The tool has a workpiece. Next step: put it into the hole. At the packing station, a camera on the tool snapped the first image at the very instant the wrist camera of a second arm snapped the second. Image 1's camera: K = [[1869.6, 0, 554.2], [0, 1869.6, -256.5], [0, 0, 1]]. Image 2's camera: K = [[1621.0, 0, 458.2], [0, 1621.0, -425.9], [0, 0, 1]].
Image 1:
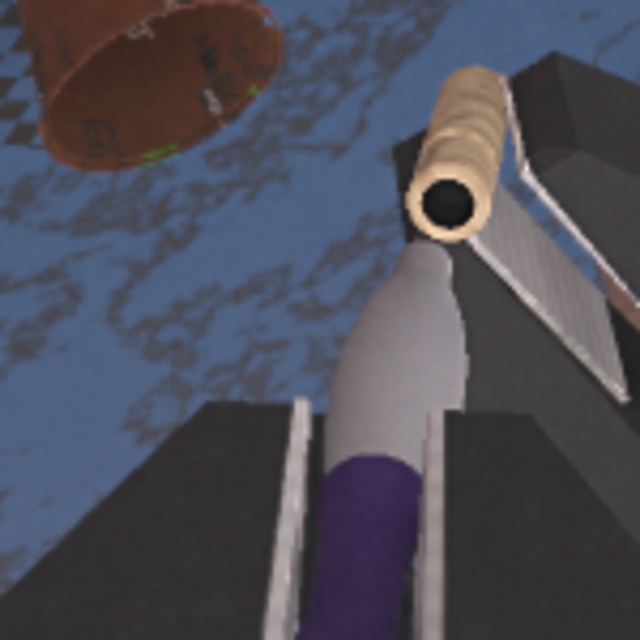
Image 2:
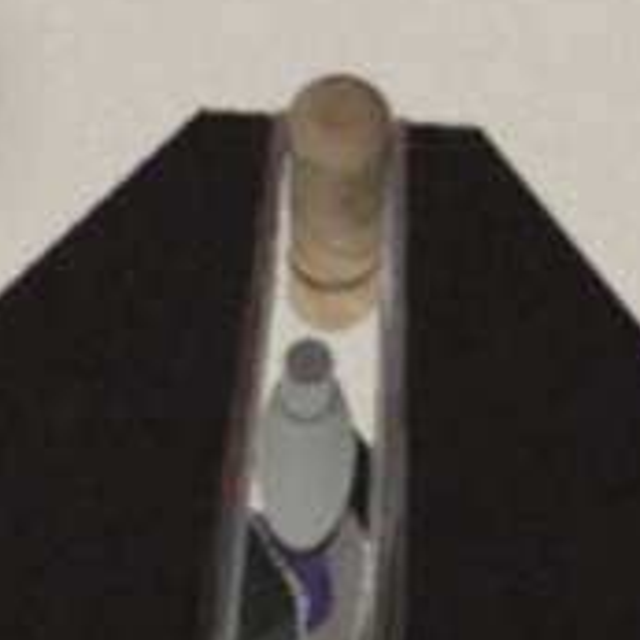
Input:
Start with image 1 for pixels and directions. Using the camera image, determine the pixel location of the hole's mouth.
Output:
(448, 204)
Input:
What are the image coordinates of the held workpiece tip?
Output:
(423, 265)
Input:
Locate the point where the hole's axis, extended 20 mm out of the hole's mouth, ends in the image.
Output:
(417, 324)
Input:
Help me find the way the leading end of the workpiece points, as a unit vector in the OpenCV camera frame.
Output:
[0.03, -0.23, 0.97]
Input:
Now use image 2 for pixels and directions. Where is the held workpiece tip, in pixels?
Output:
(308, 361)
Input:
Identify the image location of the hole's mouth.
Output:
(333, 288)
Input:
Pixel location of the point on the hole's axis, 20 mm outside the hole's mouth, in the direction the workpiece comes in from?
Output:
(329, 410)
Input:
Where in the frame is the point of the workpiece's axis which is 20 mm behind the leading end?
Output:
(304, 473)
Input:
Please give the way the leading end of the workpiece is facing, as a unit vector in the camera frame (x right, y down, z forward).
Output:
[0.07, -0.80, -0.60]
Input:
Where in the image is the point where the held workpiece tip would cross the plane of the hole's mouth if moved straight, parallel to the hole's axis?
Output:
(310, 253)
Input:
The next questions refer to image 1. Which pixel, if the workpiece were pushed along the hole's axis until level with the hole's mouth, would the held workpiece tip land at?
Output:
(450, 167)
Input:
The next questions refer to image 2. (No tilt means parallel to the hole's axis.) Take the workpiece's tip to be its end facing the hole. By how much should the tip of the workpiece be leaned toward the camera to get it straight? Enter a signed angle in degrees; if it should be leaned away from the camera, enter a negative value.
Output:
2°
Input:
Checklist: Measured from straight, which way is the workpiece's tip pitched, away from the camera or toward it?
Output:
The tip is pitched 2° away from the camera.
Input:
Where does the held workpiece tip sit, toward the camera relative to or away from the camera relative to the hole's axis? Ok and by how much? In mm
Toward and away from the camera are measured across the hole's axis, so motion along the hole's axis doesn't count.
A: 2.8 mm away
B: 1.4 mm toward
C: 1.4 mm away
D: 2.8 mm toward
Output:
A
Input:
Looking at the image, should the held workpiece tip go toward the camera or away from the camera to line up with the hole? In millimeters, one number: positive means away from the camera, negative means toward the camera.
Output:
-2.8
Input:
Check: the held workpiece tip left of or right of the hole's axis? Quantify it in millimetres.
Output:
1.8 mm left
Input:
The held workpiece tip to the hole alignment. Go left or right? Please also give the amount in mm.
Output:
1.8 mm right
